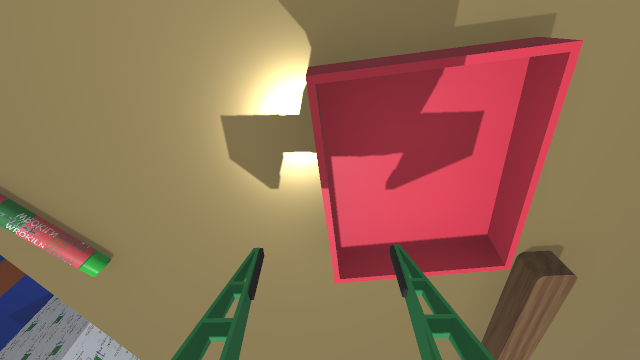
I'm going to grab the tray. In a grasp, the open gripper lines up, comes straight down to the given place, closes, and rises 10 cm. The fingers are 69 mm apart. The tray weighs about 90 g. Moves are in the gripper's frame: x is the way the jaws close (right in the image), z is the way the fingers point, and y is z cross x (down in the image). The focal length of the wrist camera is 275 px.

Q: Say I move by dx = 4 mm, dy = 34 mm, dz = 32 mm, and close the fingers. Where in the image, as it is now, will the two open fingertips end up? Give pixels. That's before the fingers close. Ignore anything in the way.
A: (283, 252) and (380, 250)

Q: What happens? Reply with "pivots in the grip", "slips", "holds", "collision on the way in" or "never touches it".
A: holds
